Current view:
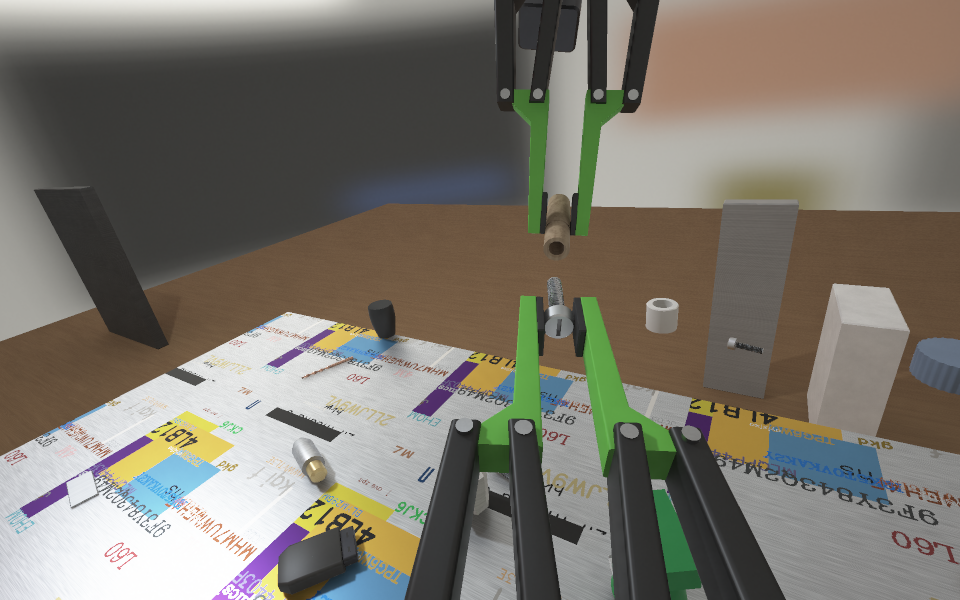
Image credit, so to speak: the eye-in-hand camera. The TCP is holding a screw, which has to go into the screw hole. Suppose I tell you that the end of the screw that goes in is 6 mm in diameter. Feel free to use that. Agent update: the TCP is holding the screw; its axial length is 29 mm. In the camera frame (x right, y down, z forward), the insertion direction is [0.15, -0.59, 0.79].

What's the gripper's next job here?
Swing the screw's back end 5.2 degrees left, pivoting on its tip. Then slide it straight in.
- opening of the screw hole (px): (556, 249)
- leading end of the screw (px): (554, 282)
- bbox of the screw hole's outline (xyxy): [548, 242, 564, 255]
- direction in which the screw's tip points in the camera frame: [0.06, -0.59, 0.80]
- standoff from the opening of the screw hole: 28 mm
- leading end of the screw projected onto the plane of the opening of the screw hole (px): (556, 249)
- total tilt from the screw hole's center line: 5.2 degrees
